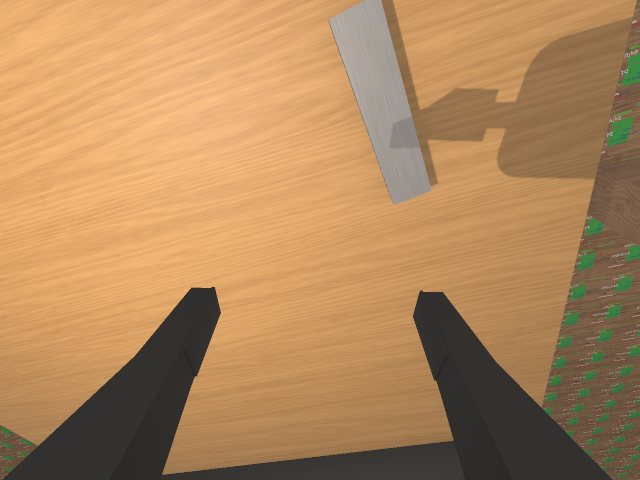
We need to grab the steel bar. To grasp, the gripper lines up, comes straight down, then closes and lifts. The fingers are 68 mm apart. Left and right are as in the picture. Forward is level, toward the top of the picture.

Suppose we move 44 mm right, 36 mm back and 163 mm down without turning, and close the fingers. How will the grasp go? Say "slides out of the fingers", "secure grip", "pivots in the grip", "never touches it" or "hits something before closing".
hits something before closing

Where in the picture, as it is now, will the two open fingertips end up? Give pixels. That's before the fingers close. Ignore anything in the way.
[331, 194] and [409, 196]

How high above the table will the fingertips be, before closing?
5 mm

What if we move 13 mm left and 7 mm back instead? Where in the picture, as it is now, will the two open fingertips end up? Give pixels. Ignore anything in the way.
[184, 313] and [375, 316]

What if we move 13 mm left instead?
[179, 299] and [376, 303]

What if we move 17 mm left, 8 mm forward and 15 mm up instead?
[140, 316] and [376, 321]

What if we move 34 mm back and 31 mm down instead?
[249, 304] and [387, 307]

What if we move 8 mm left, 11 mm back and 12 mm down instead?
[211, 298] and [382, 301]

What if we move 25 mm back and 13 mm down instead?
[238, 319] and [397, 321]

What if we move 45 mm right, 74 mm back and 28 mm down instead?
[337, 360] and [458, 362]

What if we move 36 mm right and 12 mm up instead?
[323, 328] and [543, 332]
